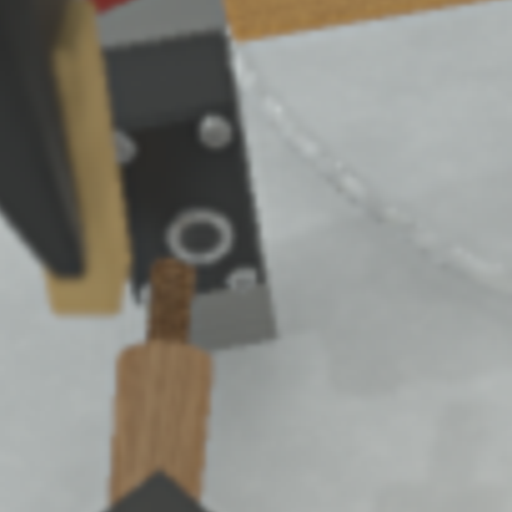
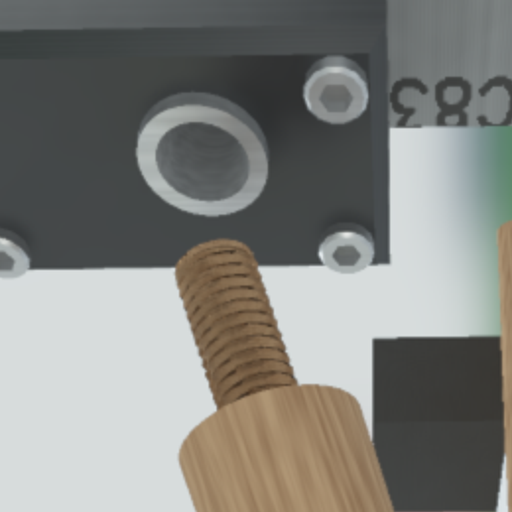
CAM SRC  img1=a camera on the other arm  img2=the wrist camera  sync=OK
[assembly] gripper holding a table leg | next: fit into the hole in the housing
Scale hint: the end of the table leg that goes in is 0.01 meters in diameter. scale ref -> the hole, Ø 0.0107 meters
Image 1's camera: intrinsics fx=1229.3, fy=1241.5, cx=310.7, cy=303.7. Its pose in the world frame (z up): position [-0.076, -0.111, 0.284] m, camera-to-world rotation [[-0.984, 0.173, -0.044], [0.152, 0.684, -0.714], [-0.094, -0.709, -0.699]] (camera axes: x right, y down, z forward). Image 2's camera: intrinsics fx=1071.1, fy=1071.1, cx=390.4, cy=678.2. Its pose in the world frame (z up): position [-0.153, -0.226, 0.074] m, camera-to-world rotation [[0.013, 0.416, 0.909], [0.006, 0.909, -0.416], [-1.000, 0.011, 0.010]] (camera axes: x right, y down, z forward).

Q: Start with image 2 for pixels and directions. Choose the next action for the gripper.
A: Swing the table leg's rear end 20° left and 7° to the near side, pivoting on its tip. Shift the table leg 2 mm left and 7 mm to the near side. Then push it straight in.
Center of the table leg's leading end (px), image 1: (172, 269)
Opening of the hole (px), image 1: (200, 238)
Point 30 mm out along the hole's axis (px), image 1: (212, 328)
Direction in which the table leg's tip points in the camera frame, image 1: [0.02, -0.89, 0.46]
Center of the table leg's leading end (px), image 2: (214, 265)
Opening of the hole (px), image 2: (202, 163)
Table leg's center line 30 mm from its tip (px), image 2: (288, 491)
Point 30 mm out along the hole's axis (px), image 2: (183, 369)
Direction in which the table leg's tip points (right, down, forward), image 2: [-0.31, -0.92, 0.22]
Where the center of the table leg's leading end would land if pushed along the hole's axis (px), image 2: (218, 214)
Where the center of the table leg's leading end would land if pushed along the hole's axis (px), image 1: (170, 245)

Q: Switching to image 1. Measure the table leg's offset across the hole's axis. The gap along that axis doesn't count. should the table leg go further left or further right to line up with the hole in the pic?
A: further right

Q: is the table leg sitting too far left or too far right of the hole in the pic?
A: too far left
